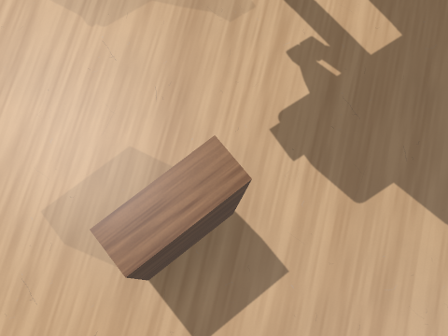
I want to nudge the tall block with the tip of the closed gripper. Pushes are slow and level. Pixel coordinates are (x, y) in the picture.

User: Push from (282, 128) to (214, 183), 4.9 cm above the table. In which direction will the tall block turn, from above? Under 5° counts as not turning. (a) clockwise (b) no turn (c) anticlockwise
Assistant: b

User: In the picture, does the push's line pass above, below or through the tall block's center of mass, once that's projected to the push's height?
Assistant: Through it

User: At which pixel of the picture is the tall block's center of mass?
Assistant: (176, 220)

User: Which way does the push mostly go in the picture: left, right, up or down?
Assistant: left
